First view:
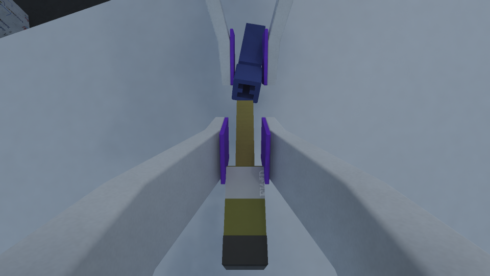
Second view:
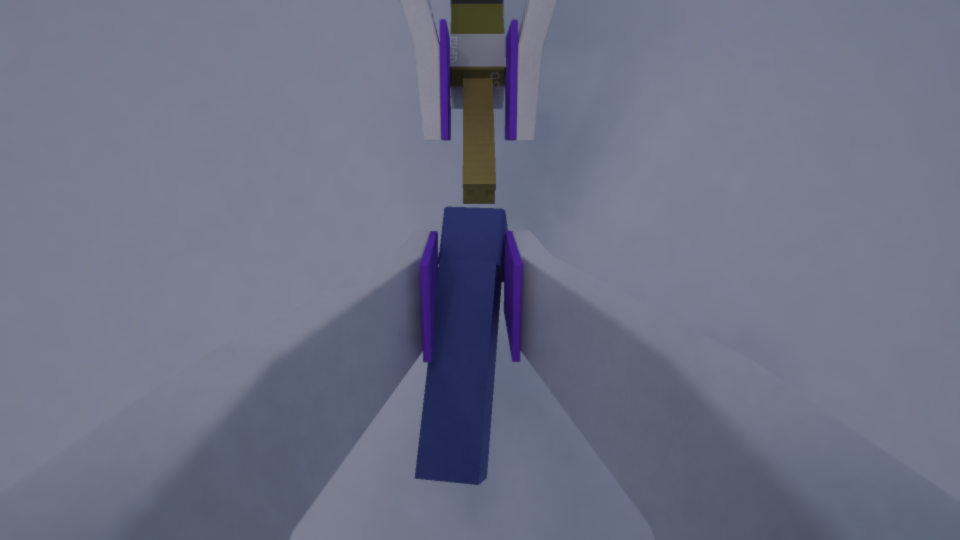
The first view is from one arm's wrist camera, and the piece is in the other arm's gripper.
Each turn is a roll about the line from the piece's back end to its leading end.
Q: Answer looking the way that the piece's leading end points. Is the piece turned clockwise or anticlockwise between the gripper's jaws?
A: Anticlockwise
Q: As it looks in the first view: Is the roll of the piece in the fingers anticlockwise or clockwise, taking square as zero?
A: Clockwise
